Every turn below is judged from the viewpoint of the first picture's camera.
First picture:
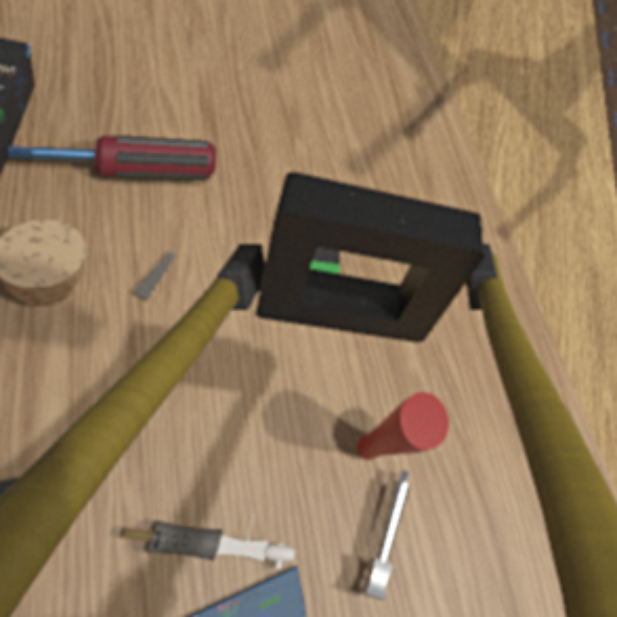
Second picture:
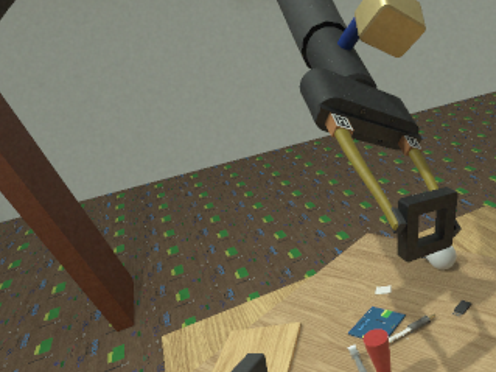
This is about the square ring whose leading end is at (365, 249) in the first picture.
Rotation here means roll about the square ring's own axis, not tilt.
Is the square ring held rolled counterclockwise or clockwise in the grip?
clockwise

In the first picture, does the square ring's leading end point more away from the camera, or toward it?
away
